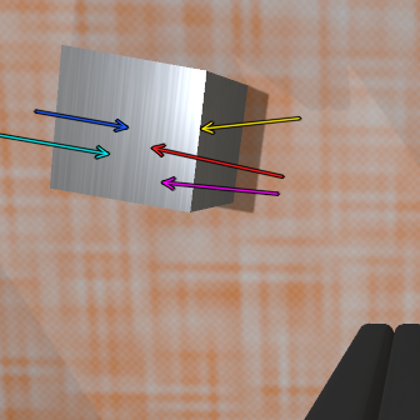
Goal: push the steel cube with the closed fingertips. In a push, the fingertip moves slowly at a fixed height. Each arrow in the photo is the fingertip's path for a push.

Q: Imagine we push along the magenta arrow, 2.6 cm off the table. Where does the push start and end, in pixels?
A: From [277, 193] to [163, 182]

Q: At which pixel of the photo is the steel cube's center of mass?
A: [157, 132]

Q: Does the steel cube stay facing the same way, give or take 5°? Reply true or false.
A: false
